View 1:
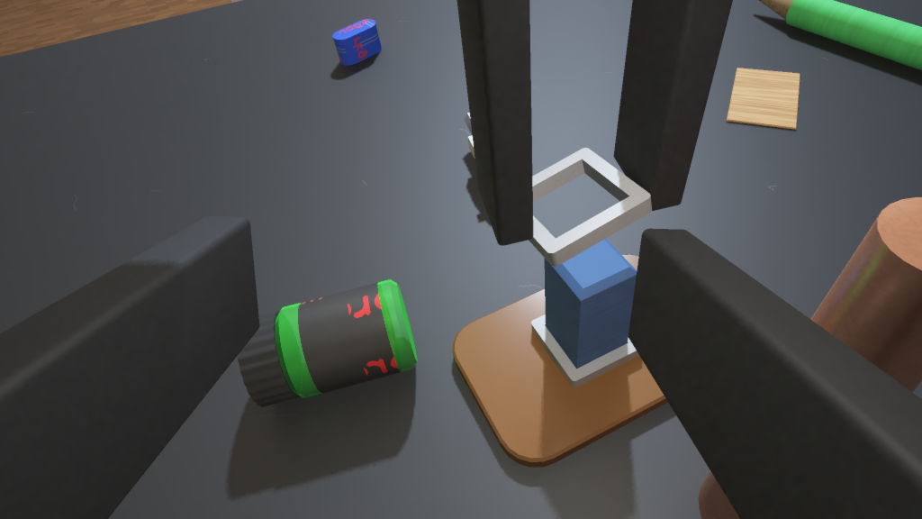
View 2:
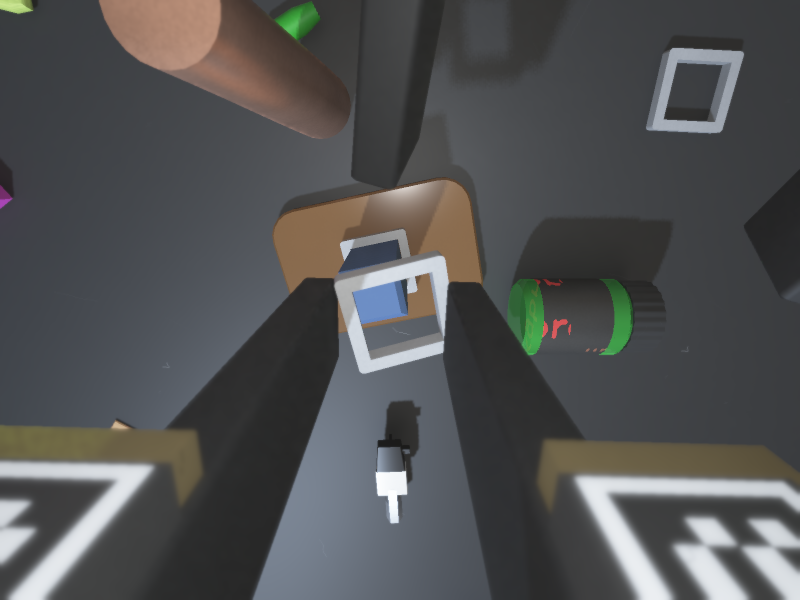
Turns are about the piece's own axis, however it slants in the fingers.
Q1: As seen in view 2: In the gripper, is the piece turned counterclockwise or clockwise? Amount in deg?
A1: 13 degrees counterclockwise

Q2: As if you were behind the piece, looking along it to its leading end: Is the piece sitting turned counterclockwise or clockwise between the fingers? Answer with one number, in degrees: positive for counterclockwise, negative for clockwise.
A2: 13

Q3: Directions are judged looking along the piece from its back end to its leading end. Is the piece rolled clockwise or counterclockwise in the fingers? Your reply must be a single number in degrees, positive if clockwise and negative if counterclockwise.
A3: -13

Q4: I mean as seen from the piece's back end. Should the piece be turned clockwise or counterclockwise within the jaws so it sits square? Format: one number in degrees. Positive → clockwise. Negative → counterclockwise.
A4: 13
